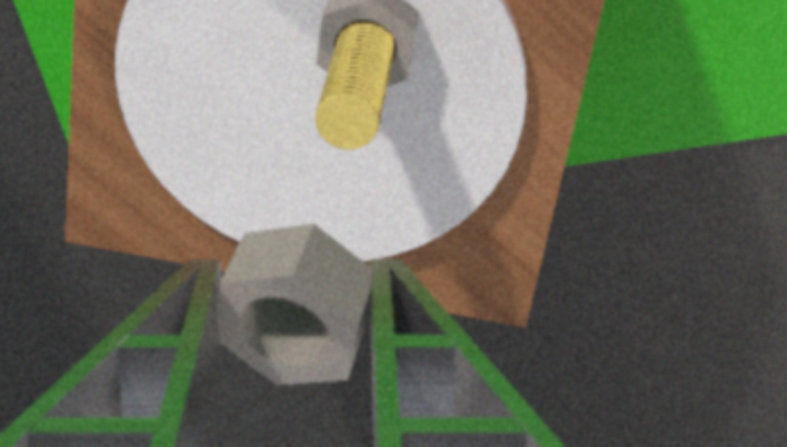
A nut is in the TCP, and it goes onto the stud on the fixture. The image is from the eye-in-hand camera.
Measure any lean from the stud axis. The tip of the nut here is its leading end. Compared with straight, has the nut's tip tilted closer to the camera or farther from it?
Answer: Closer to the camera.

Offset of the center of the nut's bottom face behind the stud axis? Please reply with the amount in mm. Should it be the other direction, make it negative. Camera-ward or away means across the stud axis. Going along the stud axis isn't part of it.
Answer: -0.8

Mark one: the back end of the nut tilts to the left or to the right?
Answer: left

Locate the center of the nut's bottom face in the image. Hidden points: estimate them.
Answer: [306, 277]

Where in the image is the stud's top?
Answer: [346, 122]

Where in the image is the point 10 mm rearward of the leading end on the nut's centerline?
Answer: [284, 331]

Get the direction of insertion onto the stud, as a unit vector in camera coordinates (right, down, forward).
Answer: [0.12, -0.38, 0.92]

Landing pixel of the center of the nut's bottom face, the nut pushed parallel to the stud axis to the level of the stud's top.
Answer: [346, 118]
